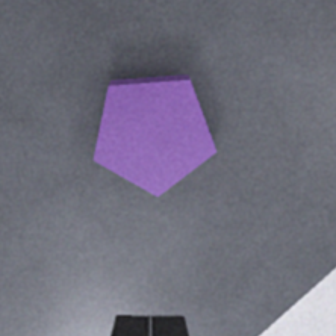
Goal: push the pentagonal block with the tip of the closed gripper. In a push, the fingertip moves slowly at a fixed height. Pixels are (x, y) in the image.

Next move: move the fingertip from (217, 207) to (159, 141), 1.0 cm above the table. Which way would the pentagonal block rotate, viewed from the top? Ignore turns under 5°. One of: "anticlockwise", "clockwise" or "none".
none
